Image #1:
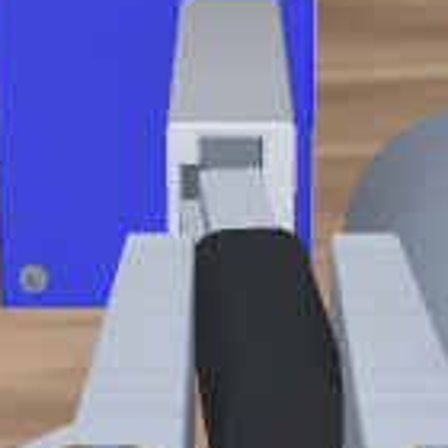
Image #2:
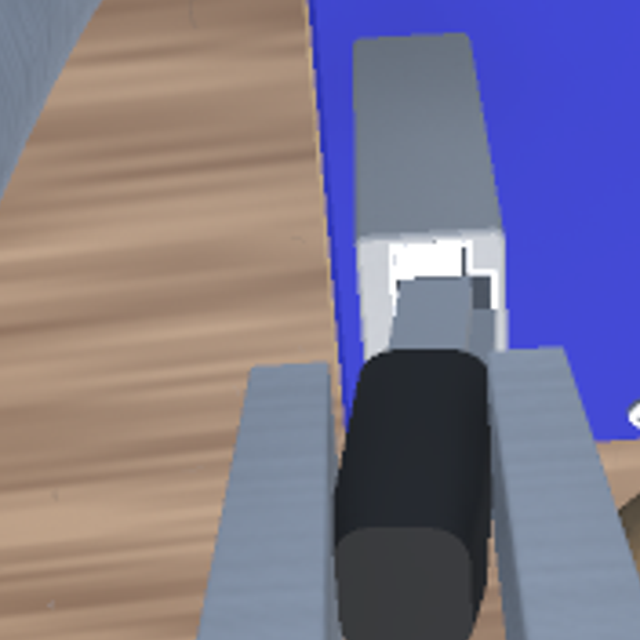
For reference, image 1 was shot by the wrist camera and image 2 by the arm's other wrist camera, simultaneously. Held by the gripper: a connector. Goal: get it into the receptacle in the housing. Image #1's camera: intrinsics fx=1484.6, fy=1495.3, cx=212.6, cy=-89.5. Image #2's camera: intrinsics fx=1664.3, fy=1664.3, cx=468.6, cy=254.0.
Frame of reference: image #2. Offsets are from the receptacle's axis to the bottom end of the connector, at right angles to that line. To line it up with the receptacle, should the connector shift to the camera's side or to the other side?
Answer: the other side

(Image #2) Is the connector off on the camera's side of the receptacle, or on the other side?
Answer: the camera's side

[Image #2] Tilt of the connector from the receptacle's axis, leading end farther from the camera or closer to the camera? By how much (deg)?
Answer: 3° farther

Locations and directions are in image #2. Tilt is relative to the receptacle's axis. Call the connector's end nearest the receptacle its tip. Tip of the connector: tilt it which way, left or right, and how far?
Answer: 6° to the left

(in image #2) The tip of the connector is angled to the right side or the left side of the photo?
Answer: It is angled to the right side.
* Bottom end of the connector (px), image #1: (229, 217)
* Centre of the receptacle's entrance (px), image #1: (231, 186)
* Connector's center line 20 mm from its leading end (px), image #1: (253, 316)
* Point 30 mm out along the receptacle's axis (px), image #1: (232, 316)
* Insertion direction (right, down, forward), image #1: [0.01, -0.22, 0.98]
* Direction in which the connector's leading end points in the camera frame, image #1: [-0.10, -0.27, 0.96]
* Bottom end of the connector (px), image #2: (438, 330)
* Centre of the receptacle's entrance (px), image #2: (433, 300)
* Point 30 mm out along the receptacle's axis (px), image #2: (450, 487)
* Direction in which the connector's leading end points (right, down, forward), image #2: [0.05, -0.45, 0.89]
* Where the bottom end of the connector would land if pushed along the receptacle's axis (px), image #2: (435, 294)
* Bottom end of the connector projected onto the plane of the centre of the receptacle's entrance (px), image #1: (228, 192)
